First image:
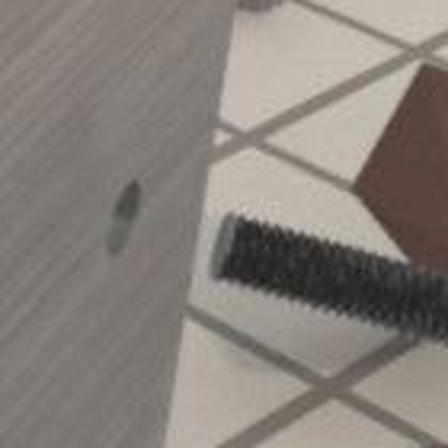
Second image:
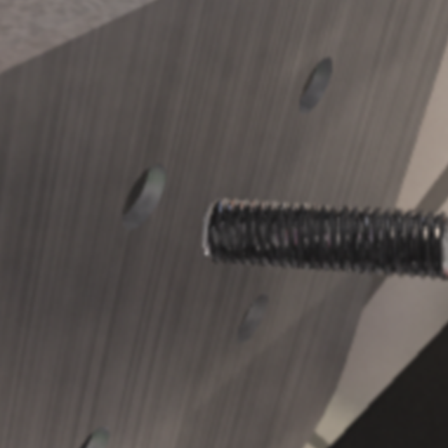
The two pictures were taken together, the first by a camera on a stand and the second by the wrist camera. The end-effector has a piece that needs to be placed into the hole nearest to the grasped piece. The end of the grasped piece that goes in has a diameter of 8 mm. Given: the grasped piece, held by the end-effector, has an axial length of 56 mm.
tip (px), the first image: (219, 245)
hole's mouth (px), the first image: (123, 219)
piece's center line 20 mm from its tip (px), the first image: (406, 298)
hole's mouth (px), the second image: (144, 196)
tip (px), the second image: (215, 229)
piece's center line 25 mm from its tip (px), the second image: (415, 243)
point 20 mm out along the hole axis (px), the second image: (280, 270)
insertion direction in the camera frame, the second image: [-0.84, -0.43, 0.34]
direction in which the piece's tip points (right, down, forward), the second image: [-0.93, -0.04, 0.36]
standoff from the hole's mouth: 10.5 mm
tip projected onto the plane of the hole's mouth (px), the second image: (144, 191)
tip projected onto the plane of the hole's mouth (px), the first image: (126, 214)
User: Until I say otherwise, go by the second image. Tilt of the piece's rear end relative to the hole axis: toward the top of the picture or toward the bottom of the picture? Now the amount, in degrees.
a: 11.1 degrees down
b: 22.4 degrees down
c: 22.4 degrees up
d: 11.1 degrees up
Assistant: c
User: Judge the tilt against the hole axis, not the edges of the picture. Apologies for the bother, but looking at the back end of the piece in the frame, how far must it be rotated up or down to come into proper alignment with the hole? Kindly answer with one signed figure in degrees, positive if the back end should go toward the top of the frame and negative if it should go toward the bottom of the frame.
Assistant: -22.4°
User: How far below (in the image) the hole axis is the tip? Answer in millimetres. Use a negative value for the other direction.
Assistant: -0.6
